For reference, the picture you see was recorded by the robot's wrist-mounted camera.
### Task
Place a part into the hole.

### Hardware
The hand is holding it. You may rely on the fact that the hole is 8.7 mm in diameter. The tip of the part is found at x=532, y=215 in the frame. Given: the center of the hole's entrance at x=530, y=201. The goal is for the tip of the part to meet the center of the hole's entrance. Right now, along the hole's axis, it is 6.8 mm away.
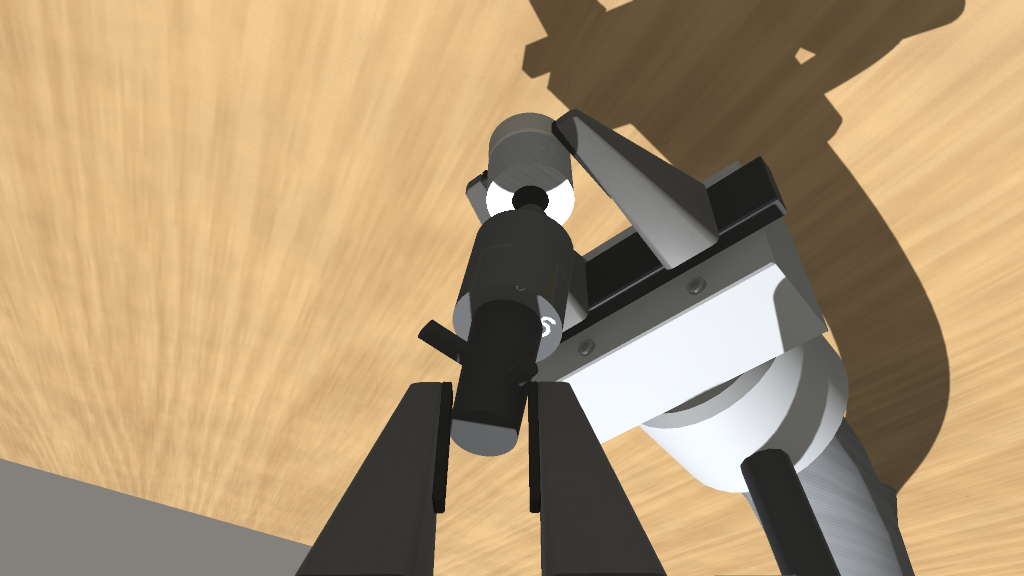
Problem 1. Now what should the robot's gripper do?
Tilt the part's back end 8° right, pivoting on its tip. Shift the part 0.8 mm to the far side. Then slide it straight in.
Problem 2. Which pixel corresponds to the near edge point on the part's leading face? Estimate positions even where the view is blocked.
x=531, y=204
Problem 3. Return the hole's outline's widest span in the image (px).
37 px
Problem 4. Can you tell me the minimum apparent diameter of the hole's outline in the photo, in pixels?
31 px
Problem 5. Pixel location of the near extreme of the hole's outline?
x=530, y=185
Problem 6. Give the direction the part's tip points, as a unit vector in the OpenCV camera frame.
[0.15, -0.64, 0.75]
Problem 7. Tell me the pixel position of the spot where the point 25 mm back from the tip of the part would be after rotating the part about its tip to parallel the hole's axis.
x=533, y=286
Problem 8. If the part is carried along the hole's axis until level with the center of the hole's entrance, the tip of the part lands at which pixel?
x=531, y=198
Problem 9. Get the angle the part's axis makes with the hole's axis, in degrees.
8°
